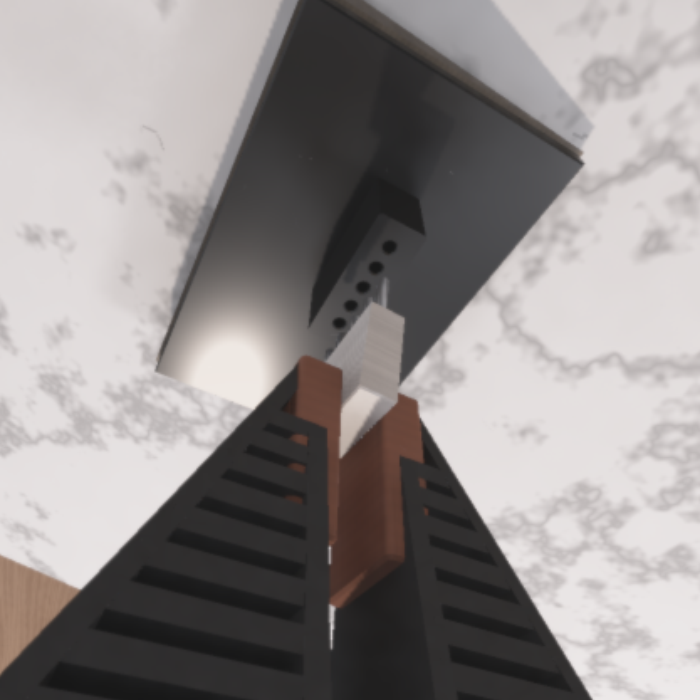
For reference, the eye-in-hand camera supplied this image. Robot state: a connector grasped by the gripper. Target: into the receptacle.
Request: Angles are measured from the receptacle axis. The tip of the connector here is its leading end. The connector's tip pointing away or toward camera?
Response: toward
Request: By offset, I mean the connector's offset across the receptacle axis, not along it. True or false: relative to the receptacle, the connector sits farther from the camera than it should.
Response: False
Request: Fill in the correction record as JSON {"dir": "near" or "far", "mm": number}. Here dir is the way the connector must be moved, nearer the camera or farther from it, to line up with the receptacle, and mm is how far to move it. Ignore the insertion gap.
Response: {"dir": "far", "mm": 0.8}
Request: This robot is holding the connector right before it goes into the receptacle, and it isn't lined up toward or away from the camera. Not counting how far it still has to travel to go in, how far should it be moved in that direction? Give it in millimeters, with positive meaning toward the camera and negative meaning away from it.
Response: -0.8 mm
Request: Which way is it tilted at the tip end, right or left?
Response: right
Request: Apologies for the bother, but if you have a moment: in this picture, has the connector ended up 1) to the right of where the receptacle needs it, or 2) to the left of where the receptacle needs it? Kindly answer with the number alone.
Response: 2
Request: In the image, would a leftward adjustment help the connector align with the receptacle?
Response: No
